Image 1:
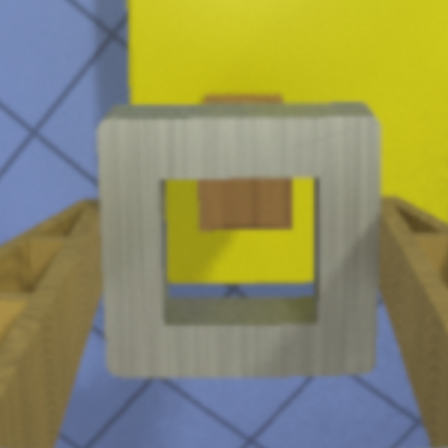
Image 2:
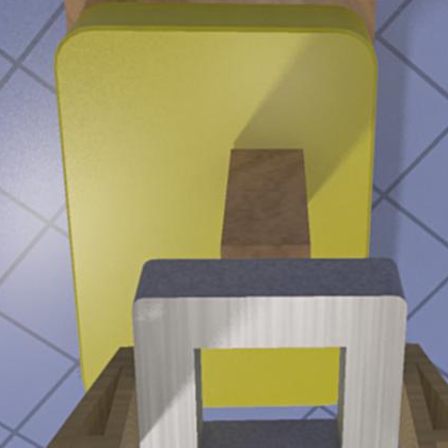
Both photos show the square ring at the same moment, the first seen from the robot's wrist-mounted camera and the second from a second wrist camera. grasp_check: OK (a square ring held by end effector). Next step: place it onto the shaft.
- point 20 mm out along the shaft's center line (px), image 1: (246, 219)
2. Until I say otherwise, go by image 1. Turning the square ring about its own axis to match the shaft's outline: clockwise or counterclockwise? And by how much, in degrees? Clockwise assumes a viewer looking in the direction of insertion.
0 degrees
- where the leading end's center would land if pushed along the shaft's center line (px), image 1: (239, 189)
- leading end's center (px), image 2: (270, 363)
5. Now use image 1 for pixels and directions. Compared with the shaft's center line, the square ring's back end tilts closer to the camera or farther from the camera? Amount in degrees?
0 degrees
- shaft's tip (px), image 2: (265, 289)
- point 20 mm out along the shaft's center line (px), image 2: (264, 350)
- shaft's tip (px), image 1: (245, 187)
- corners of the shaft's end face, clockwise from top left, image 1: (206, 150), (283, 150), (284, 224), (207, 224)
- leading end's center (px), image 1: (240, 229)
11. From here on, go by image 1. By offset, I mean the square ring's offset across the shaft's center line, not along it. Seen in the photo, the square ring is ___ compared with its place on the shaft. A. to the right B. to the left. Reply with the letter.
B
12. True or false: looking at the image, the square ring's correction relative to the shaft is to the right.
True
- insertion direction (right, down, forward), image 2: [-0.06, -0.37, 0.93]
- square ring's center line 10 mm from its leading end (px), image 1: (240, 249)
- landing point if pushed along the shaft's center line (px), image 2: (270, 287)
